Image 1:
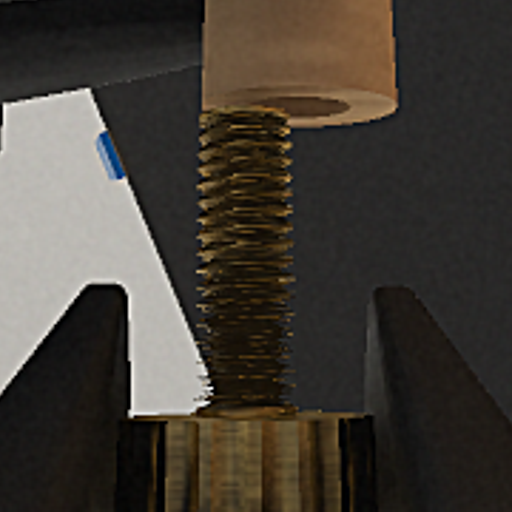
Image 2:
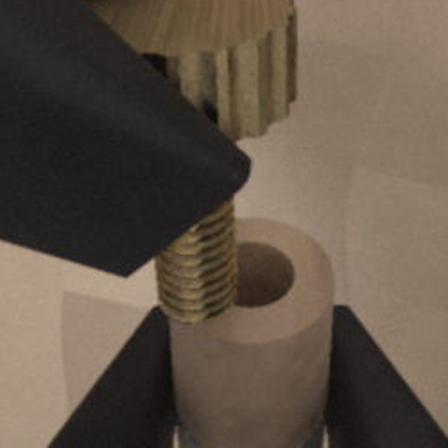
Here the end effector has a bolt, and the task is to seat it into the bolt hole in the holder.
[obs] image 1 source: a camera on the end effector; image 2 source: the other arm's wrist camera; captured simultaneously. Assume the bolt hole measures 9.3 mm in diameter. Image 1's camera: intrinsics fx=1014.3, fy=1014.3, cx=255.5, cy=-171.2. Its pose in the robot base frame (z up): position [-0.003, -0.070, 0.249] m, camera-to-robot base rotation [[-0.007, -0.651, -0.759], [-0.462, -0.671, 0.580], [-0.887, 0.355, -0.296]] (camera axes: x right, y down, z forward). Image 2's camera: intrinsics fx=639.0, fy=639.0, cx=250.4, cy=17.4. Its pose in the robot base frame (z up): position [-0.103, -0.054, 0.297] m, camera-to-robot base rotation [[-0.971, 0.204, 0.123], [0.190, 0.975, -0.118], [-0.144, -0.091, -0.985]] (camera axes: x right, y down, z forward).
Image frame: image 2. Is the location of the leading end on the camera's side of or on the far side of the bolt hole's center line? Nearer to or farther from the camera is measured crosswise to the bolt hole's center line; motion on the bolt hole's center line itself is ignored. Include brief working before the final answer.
Image 2: leading end at (198, 295), bolt hole at (250, 272)
Image 1: leading end at (244, 114), bolt hole at (299, 107)
Let g be the gap along the axis, d the offset away from image 2's camera, and s the offset to the right in image 2
s ≈ -5.4 mm
In image 2 it looks -2.0 mm out along the axis: 0.72 g + 0.69 d + 0.04 s = -2.0
In image 1 it looks -4.6 mm across the axis (right is positive): 1.0 d + 0.06 s = -4.6
Solving: g = 1.6 mm, d = -4.3 mm
Answer: camera's side

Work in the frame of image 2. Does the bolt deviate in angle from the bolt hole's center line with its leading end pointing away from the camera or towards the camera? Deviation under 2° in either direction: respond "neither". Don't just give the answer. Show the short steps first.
If it were straight, the bolt would be seen about 45° from end-on
It's seen about 46° from end-on
Its back end leans 46 - 45 = 1° away from the camera, so its leading end points towards the camera
Answer: neither

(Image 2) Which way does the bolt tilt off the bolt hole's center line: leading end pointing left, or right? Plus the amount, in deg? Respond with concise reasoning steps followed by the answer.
Leading end at (198, 295)
30 mm back along its center line: (179, 9)
If it were straight, that would be at (186, 11)
The difference has a component of 7.0 px left
At about 12.38 px/mm, that's 7.0 / 12.38 = 0.6 mm
Its back end leans asin(0.6 / 30) = 1° that way, so its leading end points right
Answer: 1° right
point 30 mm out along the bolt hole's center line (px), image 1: (303, 504)
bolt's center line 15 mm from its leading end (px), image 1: (245, 308)
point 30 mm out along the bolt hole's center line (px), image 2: (250, 9)
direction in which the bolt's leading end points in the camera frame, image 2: [0.02, 0.93, 0.36]
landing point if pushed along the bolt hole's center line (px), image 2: (198, 307)
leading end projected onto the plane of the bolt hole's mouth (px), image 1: (244, 95)

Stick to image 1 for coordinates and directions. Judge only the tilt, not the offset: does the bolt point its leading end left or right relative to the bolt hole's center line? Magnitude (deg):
1° left
